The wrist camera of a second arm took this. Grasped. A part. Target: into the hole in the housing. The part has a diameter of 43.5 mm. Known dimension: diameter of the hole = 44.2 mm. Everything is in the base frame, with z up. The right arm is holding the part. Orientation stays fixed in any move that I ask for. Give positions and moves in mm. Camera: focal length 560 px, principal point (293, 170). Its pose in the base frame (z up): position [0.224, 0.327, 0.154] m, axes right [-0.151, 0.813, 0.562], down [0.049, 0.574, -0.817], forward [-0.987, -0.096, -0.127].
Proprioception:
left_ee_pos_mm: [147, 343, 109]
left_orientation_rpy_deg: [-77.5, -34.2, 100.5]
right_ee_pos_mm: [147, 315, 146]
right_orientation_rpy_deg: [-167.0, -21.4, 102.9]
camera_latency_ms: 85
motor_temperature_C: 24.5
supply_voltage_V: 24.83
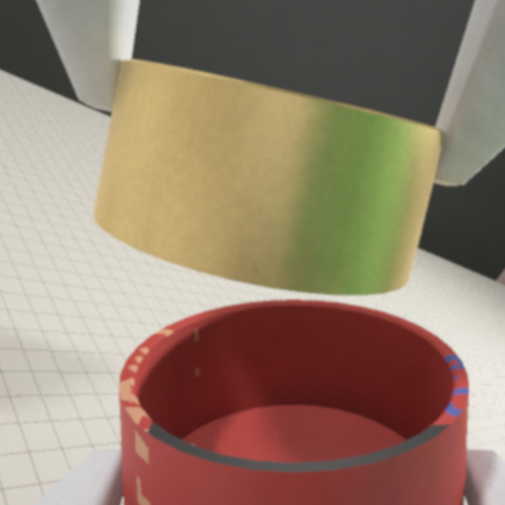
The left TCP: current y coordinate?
343
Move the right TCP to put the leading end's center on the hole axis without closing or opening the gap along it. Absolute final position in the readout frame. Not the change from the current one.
[147, 320, 149]
